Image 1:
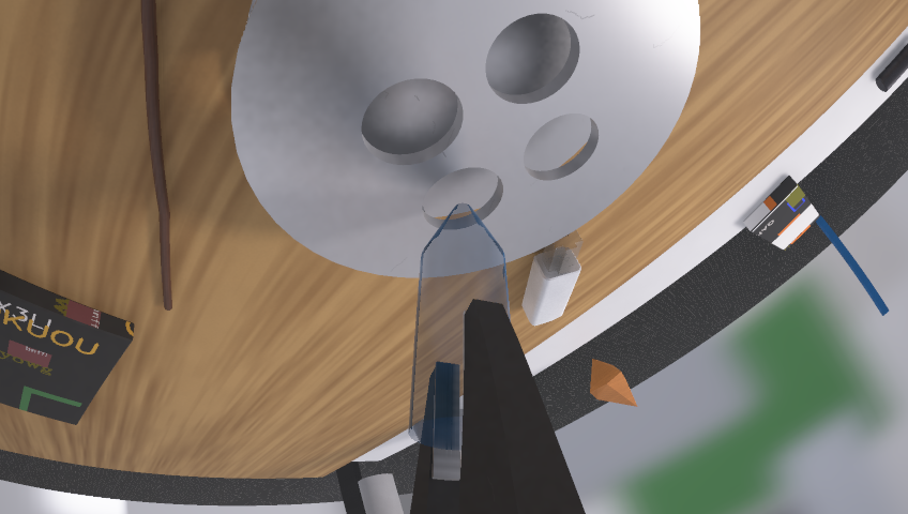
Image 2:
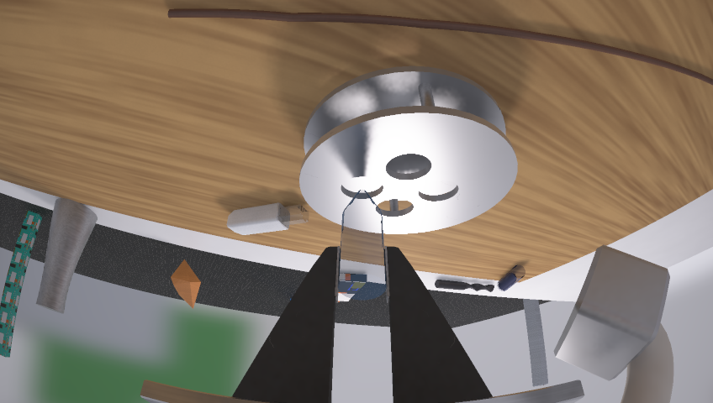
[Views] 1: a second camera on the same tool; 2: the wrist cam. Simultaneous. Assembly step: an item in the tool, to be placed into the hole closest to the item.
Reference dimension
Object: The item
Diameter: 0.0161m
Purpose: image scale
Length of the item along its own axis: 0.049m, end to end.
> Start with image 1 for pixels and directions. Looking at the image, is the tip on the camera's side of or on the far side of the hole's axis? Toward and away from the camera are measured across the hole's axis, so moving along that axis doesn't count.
camera's side
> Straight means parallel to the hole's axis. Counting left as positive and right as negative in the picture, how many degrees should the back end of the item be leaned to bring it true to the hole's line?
-16°
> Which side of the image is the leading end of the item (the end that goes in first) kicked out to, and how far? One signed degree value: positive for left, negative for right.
-16°
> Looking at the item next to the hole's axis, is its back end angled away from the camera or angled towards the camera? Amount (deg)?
towards, 10°
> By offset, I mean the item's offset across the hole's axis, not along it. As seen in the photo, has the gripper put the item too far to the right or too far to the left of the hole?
It has put it too far to the left.
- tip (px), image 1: (462, 210)
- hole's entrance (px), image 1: (463, 200)
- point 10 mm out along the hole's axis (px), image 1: (478, 233)
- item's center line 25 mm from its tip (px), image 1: (463, 306)
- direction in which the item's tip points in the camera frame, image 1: [0.00, -0.74, 0.67]
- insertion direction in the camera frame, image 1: [-0.31, -0.76, 0.57]
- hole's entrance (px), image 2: (362, 188)
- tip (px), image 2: (362, 193)
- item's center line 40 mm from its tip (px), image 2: (362, 267)
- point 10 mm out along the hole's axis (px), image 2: (362, 208)
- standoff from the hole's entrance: 3.1 mm
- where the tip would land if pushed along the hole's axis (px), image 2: (362, 187)
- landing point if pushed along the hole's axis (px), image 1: (458, 200)
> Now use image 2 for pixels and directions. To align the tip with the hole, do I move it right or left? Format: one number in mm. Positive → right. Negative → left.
0.0
